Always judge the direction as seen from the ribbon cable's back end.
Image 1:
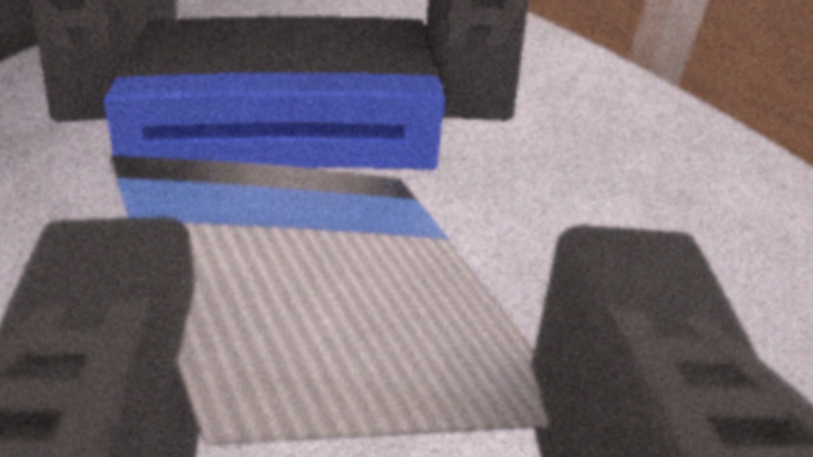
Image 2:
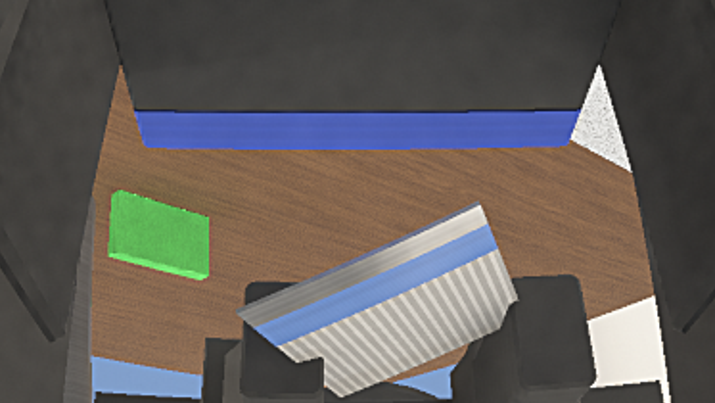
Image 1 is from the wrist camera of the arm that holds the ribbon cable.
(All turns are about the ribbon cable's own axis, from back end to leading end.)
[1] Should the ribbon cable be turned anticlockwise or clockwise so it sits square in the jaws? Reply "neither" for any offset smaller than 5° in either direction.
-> anticlockwise
